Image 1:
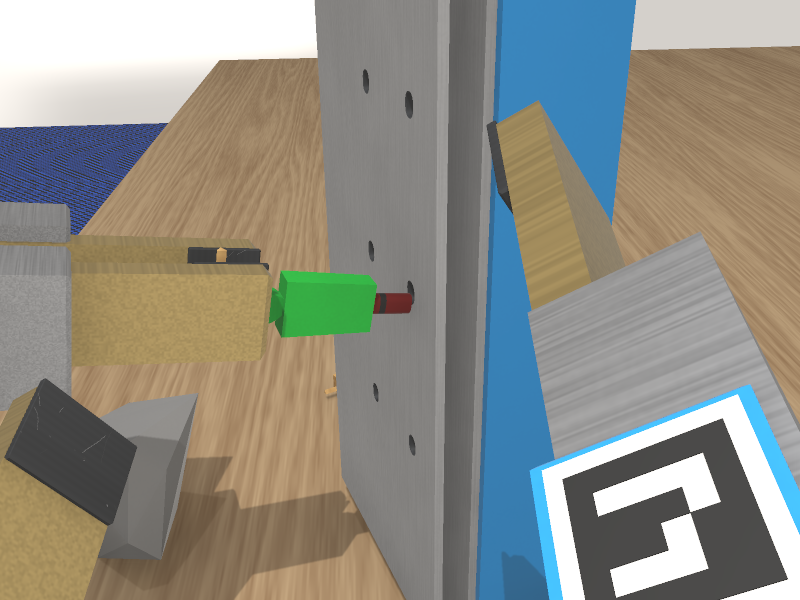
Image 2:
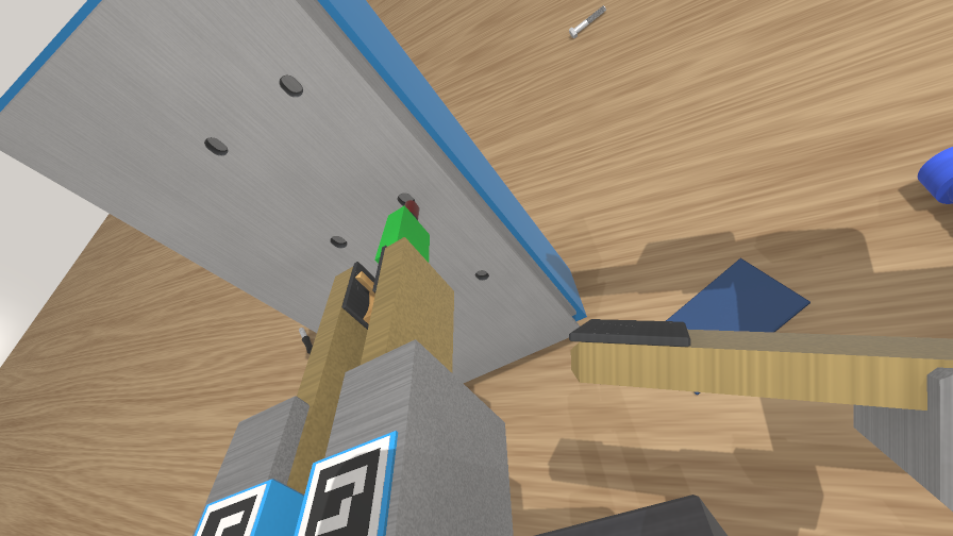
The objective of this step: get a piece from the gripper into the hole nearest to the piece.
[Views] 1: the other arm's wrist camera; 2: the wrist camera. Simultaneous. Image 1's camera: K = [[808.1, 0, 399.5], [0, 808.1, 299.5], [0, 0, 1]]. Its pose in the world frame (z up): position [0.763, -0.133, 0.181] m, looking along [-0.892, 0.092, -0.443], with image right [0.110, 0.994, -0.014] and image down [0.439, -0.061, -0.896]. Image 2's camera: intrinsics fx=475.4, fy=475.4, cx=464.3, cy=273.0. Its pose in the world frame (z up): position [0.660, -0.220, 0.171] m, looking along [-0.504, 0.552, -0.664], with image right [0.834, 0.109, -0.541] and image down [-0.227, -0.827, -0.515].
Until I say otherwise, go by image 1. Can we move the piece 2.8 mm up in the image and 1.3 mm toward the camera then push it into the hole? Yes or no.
No. Tilt the piece's back end 10 degrees down in the image and 4 degrees away from the camera, pivoting on its tip. Then make that move, and slide it straight in.

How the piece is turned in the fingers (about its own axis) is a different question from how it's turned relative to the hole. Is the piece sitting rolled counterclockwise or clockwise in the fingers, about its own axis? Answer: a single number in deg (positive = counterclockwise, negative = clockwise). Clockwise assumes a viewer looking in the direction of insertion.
0
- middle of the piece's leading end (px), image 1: (408, 303)
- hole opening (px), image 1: (410, 292)
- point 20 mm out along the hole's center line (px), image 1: (341, 305)
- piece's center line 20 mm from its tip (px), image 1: (339, 303)
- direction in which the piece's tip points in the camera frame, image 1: [0.92, 0.00, 0.38]
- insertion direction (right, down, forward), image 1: [0.93, -0.18, 0.33]
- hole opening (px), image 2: (406, 200)
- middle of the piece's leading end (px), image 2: (412, 206)
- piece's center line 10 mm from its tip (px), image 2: (409, 222)
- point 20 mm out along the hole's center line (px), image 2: (408, 239)
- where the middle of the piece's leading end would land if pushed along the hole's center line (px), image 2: (412, 205)
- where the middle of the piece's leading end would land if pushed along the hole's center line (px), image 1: (411, 302)
